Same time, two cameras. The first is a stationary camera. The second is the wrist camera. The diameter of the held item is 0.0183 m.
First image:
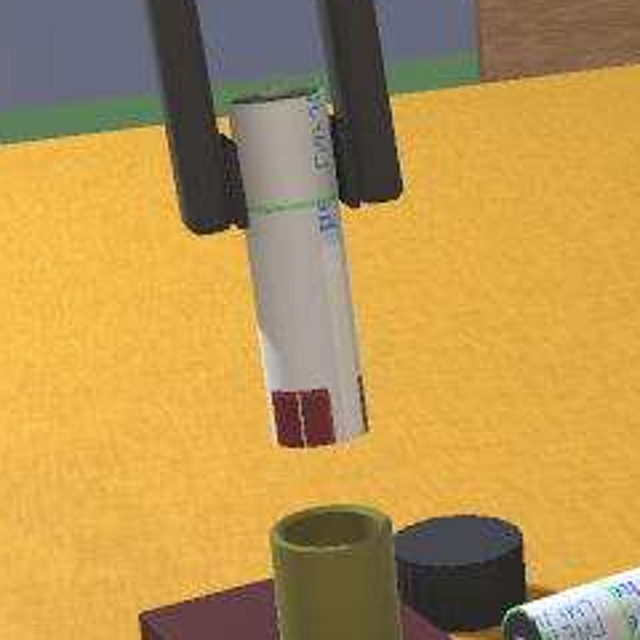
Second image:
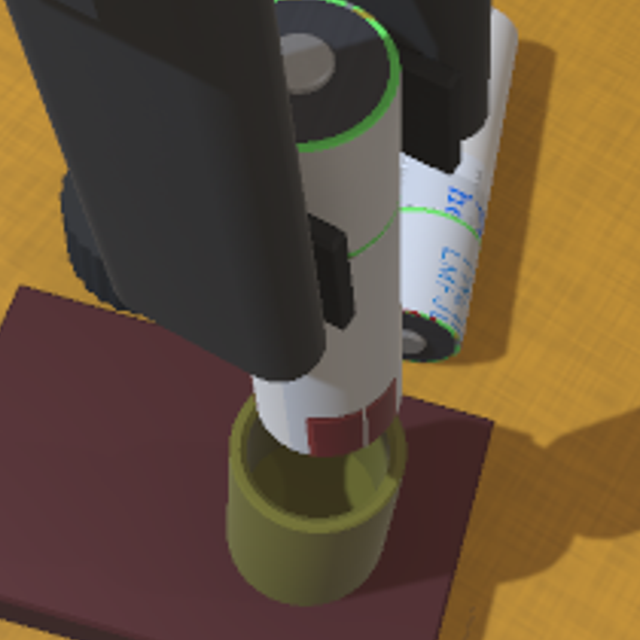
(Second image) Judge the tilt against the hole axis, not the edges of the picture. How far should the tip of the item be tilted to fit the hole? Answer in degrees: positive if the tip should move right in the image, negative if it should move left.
-6°
